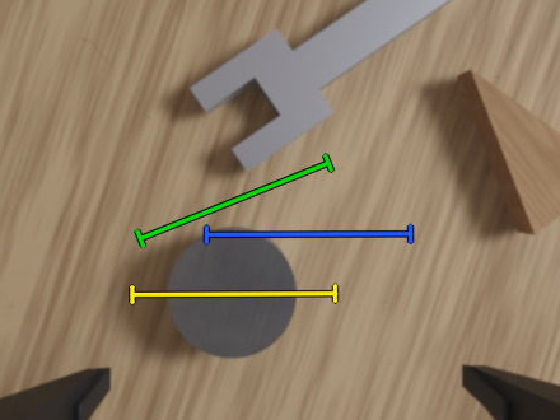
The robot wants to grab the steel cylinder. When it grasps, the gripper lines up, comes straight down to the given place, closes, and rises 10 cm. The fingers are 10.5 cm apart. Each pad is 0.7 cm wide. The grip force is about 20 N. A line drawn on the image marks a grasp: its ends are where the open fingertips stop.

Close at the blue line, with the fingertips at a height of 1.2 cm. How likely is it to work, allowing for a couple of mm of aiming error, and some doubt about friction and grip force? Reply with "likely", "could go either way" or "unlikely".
unlikely
